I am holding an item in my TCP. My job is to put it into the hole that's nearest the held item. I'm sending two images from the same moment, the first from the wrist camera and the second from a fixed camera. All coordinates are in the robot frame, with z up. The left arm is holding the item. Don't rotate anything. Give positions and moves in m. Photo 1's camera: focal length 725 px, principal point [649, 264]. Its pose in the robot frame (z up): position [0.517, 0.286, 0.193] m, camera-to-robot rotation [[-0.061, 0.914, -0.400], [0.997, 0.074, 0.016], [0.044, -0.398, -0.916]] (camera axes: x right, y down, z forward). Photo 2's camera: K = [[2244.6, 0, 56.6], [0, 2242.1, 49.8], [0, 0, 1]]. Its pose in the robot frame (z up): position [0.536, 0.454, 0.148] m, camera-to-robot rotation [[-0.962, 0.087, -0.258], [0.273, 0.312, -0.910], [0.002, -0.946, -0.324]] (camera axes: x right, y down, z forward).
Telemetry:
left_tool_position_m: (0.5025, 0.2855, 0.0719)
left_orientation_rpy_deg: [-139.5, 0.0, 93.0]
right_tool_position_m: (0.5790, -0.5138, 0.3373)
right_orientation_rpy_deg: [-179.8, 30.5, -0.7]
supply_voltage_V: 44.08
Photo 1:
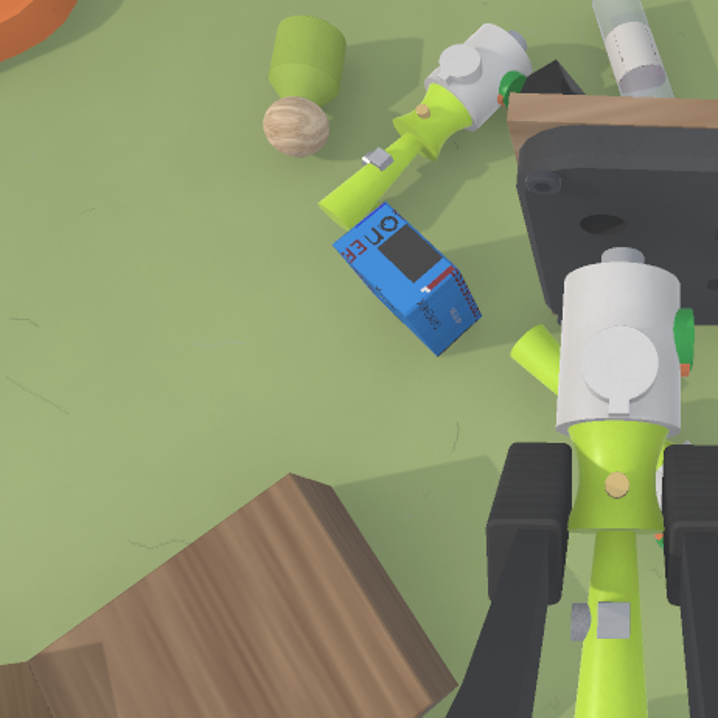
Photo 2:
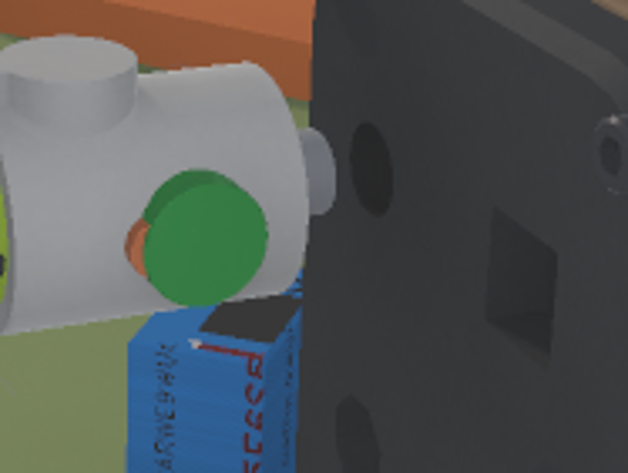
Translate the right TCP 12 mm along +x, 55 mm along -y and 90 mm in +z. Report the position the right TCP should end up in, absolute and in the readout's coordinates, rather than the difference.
(0.5910, -0.5688, 0.4273)
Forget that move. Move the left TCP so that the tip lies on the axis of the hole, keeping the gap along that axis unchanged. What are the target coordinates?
(0.5027, 0.2817, 0.0696)
